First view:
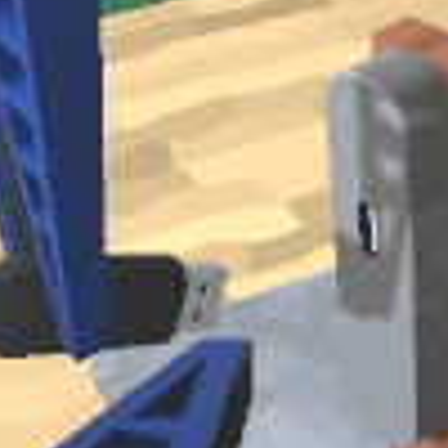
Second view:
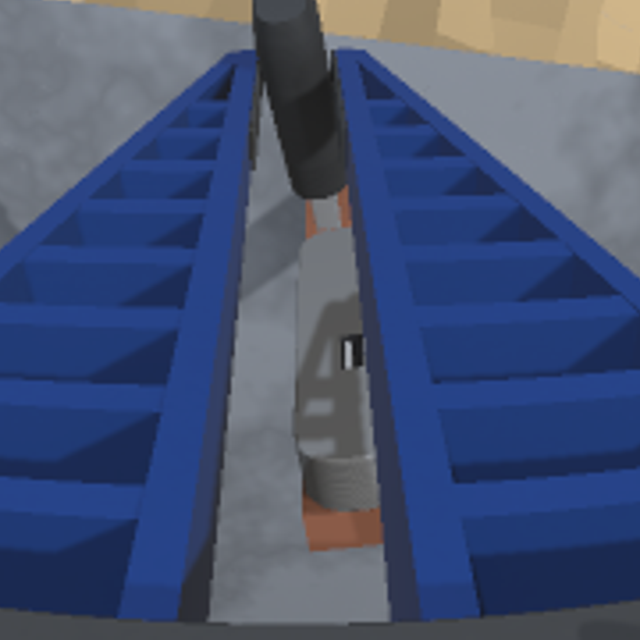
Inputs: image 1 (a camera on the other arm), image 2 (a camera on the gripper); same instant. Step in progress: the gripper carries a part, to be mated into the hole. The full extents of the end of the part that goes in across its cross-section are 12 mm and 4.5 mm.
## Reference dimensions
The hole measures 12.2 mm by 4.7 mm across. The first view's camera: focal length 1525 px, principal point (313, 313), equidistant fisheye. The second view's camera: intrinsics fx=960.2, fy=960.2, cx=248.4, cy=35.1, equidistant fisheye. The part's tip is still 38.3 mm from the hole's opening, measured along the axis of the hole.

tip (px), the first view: (214, 295)
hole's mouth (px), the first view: (367, 230)
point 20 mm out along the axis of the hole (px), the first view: (291, 275)
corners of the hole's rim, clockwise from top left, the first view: (357, 199), (374, 209), (377, 260), (360, 250)
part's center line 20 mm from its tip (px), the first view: (130, 300)
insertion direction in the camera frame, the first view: [0.74, -0.46, 0.50]
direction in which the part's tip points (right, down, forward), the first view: [0.68, -0.05, 0.73]
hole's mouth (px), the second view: (351, 350)
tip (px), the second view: (326, 203)
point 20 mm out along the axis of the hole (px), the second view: (339, 271)
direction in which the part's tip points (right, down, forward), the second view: [0.19, 0.71, 0.67]
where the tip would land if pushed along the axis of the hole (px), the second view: (352, 366)
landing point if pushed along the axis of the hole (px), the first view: (366, 206)
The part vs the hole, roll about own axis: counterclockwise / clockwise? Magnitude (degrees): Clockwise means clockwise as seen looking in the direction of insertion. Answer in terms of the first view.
0.9° counterclockwise
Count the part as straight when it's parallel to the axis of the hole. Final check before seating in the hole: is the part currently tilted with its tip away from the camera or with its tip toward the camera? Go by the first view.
It is tilted with its tip 19.4° away from the camera.
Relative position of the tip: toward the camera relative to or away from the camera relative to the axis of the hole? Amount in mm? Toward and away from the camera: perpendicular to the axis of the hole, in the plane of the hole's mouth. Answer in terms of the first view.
4 mm toward
